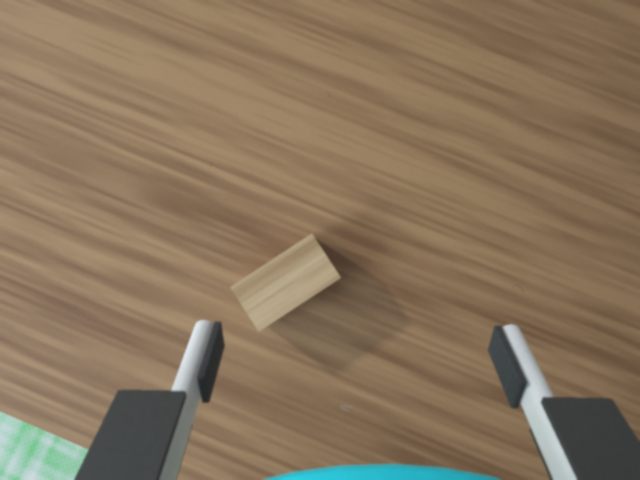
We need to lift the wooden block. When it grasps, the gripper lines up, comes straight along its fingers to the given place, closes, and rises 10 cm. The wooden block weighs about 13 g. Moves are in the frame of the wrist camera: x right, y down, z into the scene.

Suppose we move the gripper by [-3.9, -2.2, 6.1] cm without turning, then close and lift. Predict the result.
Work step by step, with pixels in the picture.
Open fingertips: [162, 250] and [342, 252]
Their height above the table: 3.3 cm
Way in: clear.
Between the pads: nothing. They close 1.2 cm short of it.
Answer: The fingers miss it, and close on air.

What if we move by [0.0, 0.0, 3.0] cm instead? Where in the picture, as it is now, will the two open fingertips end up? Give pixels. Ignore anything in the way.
[241, 315] and [458, 318]

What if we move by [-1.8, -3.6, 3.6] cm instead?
[194, 214] and [403, 216]

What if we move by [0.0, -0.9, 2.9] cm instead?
[241, 290] and [458, 293]
